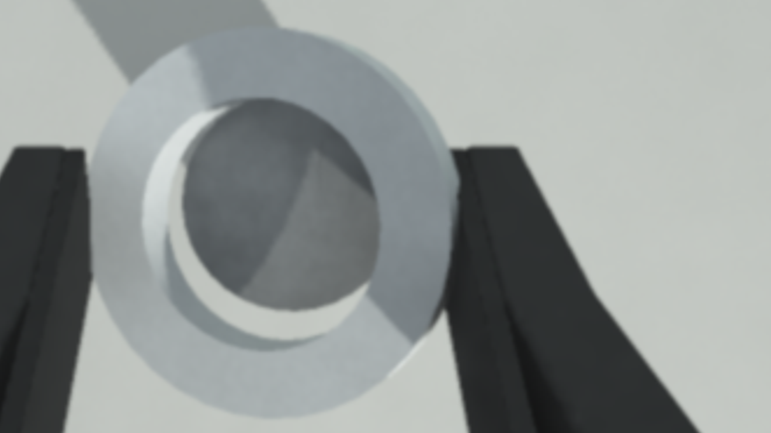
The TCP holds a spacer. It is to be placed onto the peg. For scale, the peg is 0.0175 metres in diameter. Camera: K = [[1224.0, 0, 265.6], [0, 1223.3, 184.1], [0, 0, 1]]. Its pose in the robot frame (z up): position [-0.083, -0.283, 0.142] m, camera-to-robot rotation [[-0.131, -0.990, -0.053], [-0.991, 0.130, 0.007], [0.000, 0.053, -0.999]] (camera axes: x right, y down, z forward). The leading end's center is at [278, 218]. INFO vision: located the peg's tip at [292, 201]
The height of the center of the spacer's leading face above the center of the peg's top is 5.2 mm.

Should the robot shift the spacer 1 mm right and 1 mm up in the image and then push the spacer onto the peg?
No. Tilt the spacer's rear end 21.3 degrees right, pivoting on its leading end. Then make that move, and guide it straight on.
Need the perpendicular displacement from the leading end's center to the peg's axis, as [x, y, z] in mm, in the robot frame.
[0.8, -1.3, 0.0]
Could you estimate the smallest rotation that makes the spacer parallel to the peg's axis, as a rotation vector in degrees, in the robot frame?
[21, -1, 0]
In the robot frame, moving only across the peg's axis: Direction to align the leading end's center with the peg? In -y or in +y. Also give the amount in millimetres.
-y, 1 mm
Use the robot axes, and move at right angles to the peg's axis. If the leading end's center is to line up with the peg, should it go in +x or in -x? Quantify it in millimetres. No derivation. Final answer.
+x, 1 mm
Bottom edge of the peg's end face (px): [292, 311]
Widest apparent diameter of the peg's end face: 221 px
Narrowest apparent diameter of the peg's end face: 219 px
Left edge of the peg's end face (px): [181, 201]
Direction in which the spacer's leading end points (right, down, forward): [0.36, -0.08, 0.93]
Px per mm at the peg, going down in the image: 12.6
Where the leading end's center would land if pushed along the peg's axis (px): [277, 213]
